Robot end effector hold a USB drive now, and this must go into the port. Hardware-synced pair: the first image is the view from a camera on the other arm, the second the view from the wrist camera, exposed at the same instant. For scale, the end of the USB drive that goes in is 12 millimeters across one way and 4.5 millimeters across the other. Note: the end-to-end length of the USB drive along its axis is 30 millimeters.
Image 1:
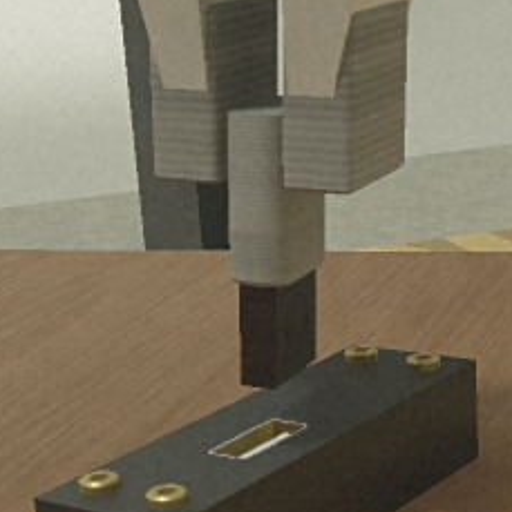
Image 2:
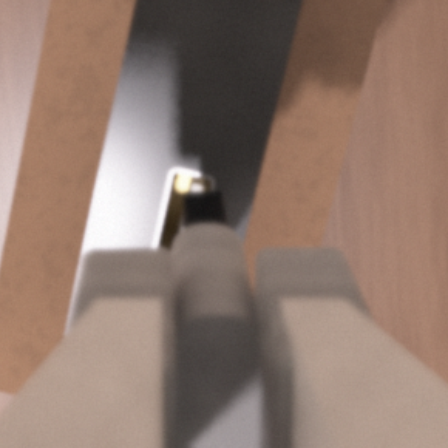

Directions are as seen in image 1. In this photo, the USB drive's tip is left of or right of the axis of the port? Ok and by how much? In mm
right, 3.0 mm

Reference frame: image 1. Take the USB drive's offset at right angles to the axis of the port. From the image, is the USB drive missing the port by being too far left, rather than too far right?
No

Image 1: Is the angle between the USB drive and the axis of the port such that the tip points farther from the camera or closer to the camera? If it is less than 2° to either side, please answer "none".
none

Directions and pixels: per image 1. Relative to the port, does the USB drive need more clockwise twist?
Yes.

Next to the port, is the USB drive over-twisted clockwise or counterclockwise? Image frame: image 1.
counterclockwise

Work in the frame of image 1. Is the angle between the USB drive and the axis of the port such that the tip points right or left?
left
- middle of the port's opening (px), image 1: (259, 438)
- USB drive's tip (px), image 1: (279, 372)
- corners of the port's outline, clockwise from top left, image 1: (209, 452), (273, 420), (306, 425), (244, 458)
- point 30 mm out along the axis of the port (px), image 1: (238, 183)
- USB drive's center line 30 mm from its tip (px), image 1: (277, 108)
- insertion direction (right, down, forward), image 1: [0.07, 0.93, 0.37]
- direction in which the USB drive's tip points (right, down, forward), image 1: [0.01, 0.92, 0.39]
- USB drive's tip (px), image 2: (202, 239)
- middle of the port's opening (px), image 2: (182, 221)
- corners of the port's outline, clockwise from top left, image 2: (173, 170), (212, 179), (191, 272), (152, 263)
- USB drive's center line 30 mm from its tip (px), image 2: (217, 392)
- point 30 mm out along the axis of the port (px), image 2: (166, 353)
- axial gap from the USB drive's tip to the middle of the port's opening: 7.9 mm
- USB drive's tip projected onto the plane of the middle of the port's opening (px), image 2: (203, 212)
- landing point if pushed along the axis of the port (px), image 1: (284, 436)

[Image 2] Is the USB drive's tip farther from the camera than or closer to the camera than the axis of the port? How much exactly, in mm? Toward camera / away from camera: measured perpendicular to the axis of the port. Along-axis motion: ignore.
closer, 1.5 mm

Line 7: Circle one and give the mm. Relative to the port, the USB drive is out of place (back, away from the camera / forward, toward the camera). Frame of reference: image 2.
Forward, toward the camera, 1.5 mm

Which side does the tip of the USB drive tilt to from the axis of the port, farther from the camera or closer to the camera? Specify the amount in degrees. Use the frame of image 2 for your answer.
0°

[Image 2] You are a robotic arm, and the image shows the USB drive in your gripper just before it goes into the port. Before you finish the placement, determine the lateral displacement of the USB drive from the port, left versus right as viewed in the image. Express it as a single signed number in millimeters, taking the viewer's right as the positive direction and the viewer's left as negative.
+2.5 mm

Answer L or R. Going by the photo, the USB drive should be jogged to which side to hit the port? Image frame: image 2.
L
